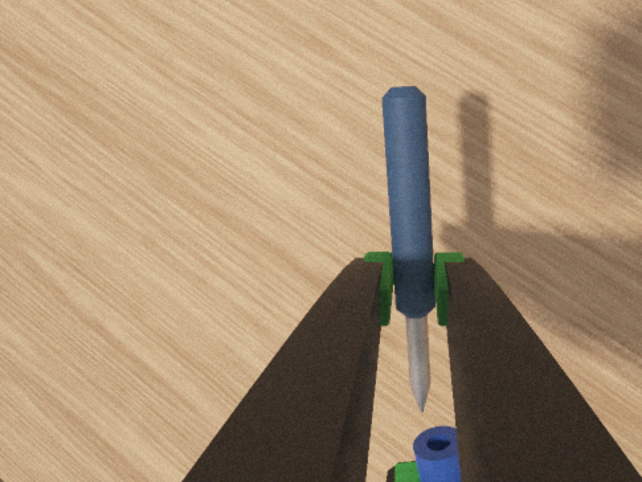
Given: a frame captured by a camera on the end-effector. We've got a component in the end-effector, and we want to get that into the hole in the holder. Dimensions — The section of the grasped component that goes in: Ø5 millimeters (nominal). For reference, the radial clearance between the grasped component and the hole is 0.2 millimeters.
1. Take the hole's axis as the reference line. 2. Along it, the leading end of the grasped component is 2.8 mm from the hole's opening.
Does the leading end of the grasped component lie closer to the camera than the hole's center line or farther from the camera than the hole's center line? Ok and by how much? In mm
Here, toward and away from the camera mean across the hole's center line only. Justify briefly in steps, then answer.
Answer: Tip at [421, 411], hole at [438, 442]
Gap along the axis ≈ 2.8 mm
Pushed straight in, it lands at [423, 421]
Its miss has a component of 23.7 px farther from the camera
Scale that way ≈ 2.69 px/mm
Offset = 23.7 / 2.69 = 8.8 mm
=> Farther, 8.8 mm

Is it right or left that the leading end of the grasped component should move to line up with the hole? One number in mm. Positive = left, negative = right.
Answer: -2.4

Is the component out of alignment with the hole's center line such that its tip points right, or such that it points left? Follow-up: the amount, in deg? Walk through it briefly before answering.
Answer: Tip at [421, 411]
50 mm back along its center line: [410, 207]
If it were straight, that would be at [380, 213]
The difference has a component of 30.1 px right
At about 4.69 px/mm, that's 30.1 / 4.69 = 6.4 mm
Its rear end leans asin(6.4 / 50) = 7° that way, so its tip points left
=> Left, 7 degrees

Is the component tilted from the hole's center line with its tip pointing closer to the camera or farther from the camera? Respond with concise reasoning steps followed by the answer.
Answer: If it were straight, the component would be seen about 55° from end-on
It's seen about 58° from end-on
Its rear end leans 58 - 55 = 3° farther from the camera, so its tip points closer to the camera
=> Closer

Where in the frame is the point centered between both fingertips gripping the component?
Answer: [413, 268]

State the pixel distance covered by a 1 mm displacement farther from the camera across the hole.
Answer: 2.9

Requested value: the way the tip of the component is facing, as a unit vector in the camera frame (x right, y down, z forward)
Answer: [0.06, 0.96, 0.27]

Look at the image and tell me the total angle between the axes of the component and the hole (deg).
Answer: 8 degrees
